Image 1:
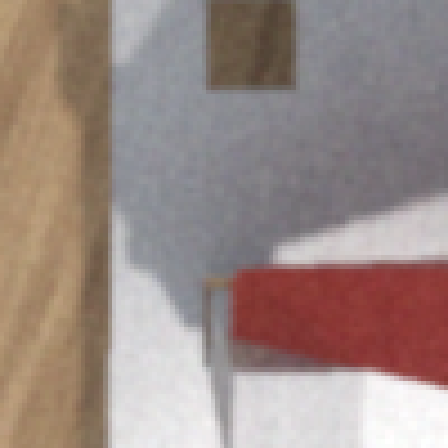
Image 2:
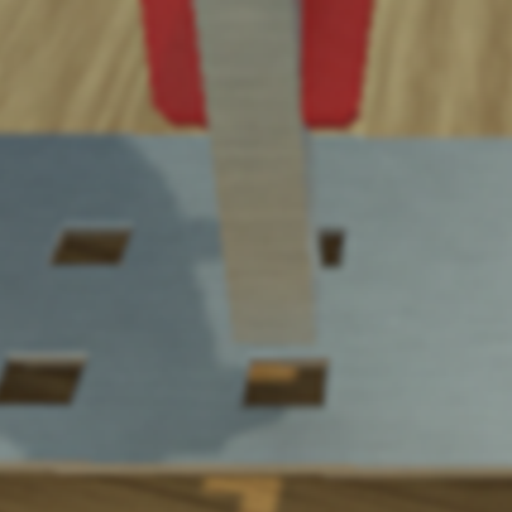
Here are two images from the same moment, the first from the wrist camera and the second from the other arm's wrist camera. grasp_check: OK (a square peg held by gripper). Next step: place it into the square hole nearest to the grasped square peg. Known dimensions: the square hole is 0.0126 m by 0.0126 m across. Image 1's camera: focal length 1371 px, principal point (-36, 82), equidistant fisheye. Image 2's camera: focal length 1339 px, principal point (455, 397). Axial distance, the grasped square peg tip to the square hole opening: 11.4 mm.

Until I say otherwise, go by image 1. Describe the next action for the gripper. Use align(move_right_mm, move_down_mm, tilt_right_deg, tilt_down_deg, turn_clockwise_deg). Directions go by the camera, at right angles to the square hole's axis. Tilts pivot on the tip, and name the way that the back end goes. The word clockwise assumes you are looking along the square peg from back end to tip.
align(0.0, 0.2, 0, 0, 0)
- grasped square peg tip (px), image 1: (255, 335)
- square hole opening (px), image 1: (250, 323)
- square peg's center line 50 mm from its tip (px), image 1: (294, 427)
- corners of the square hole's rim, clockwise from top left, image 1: (204, 277), (296, 277), (294, 368), (203, 368)
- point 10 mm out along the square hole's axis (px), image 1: (255, 335)
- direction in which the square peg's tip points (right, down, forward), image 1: [0.14, 0.01, 0.99]
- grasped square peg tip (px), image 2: (278, 320)
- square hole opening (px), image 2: (285, 381)
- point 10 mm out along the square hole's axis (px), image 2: (281, 328)
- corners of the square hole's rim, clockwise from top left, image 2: (249, 355), (329, 356), (323, 407), (239, 406)
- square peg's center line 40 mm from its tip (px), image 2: (256, 66)
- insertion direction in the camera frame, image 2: [-0.01, 0.78, 0.63]
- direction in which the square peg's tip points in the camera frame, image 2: [-0.01, 0.78, 0.63]
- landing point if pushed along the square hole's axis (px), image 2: (284, 381)
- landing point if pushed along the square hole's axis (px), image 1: (249, 321)
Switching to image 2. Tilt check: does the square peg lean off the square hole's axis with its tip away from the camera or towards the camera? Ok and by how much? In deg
0°
